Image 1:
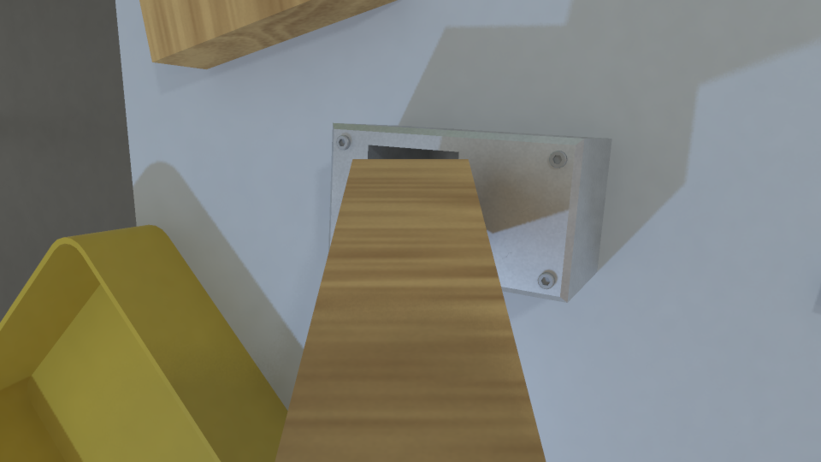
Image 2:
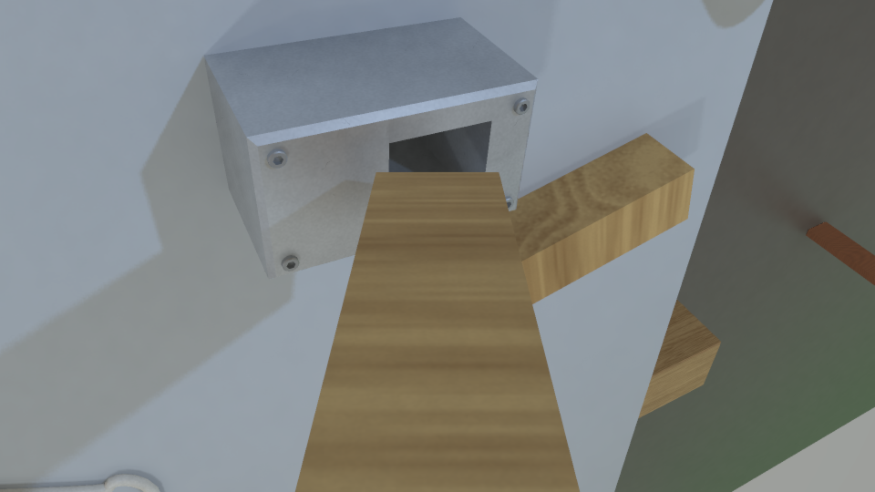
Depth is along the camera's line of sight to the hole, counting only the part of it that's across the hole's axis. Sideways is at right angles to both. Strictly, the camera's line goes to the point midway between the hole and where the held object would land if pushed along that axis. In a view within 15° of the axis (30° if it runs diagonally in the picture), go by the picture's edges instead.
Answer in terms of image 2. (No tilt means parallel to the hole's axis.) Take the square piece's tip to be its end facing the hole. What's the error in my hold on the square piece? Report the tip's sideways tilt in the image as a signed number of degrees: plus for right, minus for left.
13°

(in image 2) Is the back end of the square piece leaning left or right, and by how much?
Left, 13°

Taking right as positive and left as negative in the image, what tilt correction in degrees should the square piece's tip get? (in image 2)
-13°

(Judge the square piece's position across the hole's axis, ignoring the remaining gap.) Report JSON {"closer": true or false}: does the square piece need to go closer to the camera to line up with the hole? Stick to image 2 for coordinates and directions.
{"closer": false}

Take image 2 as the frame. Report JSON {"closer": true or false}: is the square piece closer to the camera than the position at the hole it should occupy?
{"closer": true}

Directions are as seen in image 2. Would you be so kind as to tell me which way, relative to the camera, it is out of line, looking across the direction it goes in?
Toward the camera

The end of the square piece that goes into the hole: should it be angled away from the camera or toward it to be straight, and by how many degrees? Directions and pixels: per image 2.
Toward the camera, 29°

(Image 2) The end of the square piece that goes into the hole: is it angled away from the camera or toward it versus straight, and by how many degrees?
Away from the camera, 29°

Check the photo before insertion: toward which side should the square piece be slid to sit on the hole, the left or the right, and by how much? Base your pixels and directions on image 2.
The right, 8.0 mm

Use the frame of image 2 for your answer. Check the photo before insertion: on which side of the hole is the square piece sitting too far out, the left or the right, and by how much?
The left, 8.0 mm
